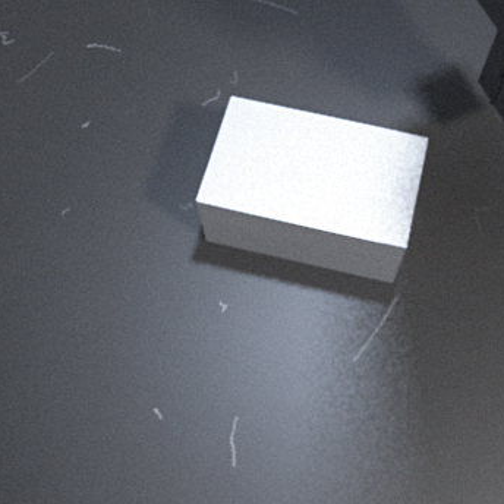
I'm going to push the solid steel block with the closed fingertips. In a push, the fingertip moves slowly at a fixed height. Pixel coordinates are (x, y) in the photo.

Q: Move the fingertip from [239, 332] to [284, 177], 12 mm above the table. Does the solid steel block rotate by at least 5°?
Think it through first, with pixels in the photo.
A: In the photo, it goes mostly up.
The center of mass is at [313, 191].
The push's line passes left of the center of mass.
Pushing up, left of the center of mass, turns it clockwise.
Answer: Yes
